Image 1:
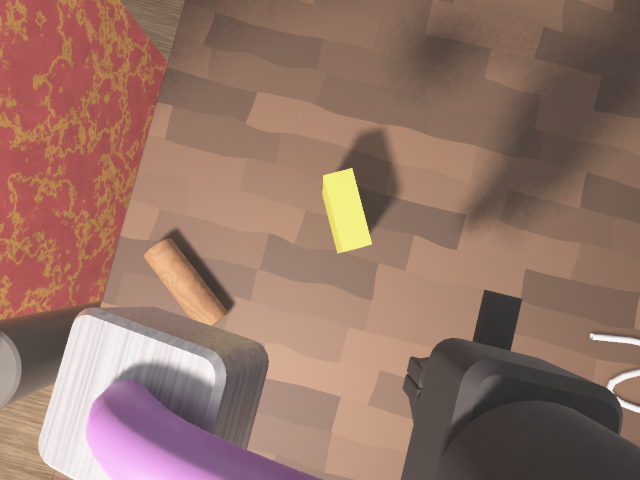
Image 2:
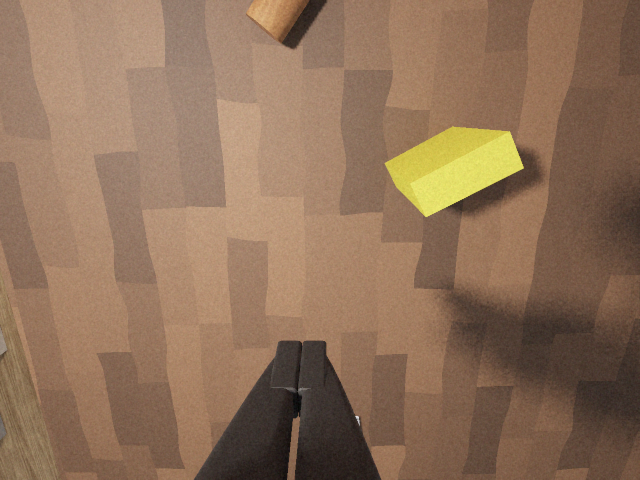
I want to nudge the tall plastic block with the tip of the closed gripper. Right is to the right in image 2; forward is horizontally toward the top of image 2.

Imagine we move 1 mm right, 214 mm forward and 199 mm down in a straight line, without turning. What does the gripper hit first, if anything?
The rod
